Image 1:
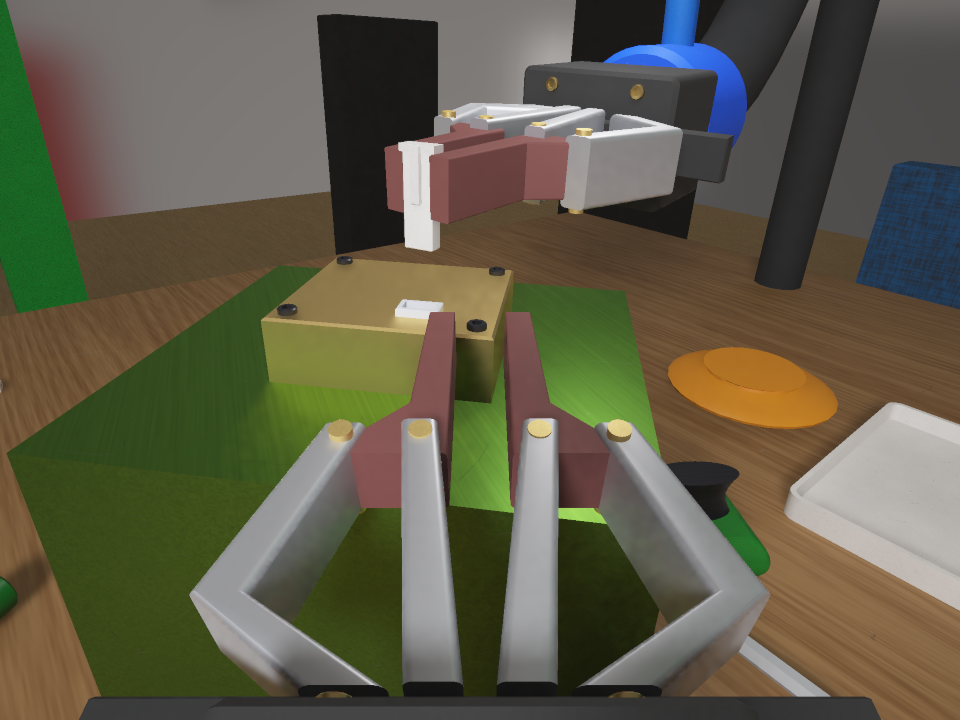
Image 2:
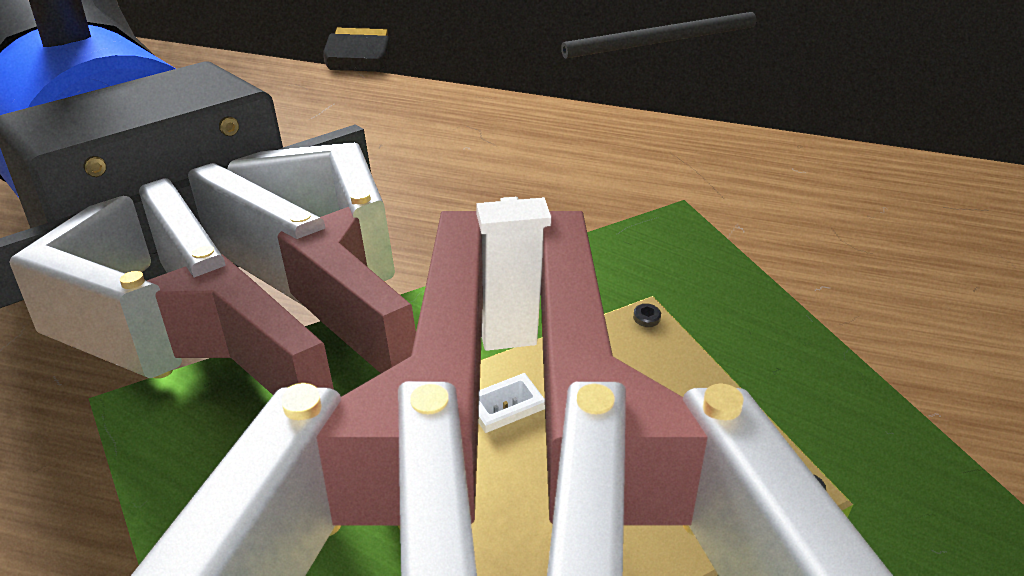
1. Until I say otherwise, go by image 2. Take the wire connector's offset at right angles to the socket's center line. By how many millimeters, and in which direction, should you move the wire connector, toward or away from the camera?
1.8 mm away from the camera
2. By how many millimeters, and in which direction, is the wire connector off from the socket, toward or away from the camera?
1.8 mm toward the camera
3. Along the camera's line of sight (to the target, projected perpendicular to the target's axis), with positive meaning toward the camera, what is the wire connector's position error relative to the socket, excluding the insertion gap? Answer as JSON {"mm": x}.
{"mm": 1.8}
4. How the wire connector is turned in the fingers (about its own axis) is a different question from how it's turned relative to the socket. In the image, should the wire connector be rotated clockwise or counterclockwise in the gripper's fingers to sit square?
clockwise
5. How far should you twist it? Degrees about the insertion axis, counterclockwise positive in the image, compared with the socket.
+19
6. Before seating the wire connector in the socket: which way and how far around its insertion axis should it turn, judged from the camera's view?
counterclockwise 19°
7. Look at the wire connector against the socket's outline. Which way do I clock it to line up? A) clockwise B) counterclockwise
B
